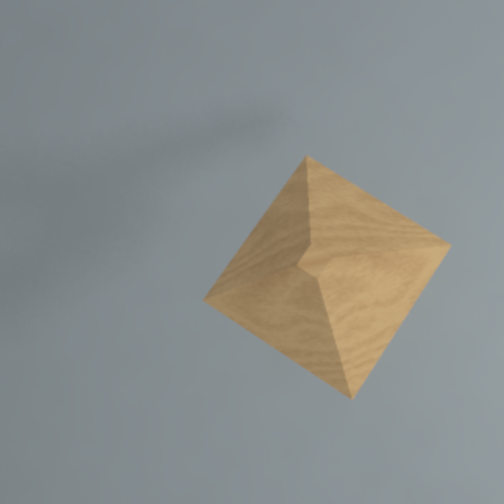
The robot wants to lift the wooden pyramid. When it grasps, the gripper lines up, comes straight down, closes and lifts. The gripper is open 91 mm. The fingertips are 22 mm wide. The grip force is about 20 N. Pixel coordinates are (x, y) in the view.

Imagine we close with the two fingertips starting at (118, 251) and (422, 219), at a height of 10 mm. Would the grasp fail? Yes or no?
Yes
